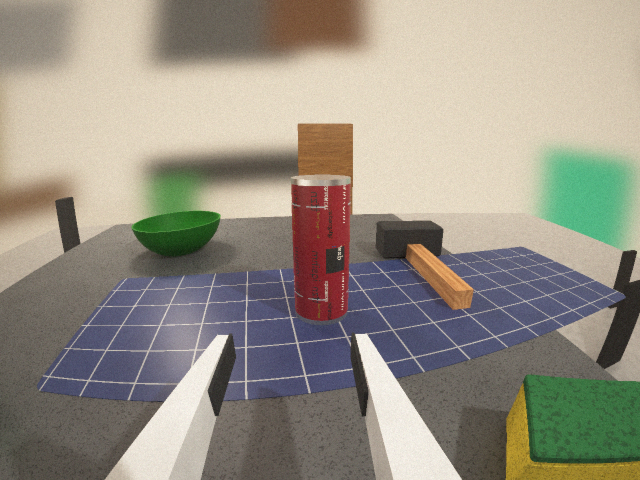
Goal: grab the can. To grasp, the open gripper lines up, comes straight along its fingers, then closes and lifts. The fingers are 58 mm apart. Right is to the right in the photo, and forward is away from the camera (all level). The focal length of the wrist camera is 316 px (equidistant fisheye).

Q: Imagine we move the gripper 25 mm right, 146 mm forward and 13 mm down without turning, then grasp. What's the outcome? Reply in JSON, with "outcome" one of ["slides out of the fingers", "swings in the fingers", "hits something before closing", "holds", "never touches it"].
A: {"outcome": "hits something before closing"}
